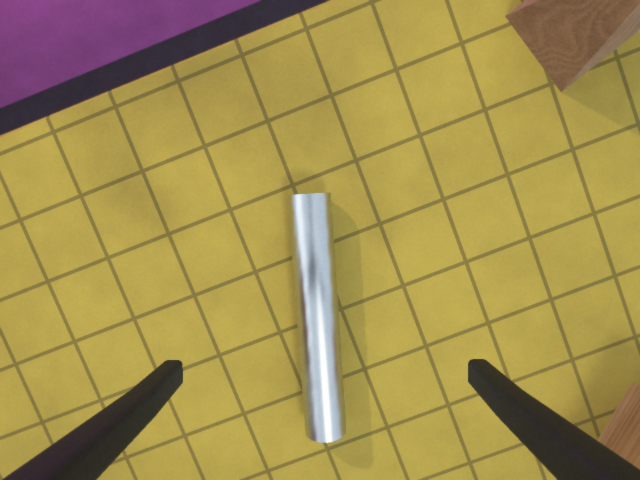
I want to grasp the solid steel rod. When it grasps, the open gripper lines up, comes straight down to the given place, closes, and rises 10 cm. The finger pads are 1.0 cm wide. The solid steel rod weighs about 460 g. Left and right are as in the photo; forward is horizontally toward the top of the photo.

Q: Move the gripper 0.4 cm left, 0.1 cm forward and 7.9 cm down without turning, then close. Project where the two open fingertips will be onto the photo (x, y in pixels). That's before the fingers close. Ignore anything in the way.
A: [222, 314] and [412, 313]

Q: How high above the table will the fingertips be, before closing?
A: 0.8 cm

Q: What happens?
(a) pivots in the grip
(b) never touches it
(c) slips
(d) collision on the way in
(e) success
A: e
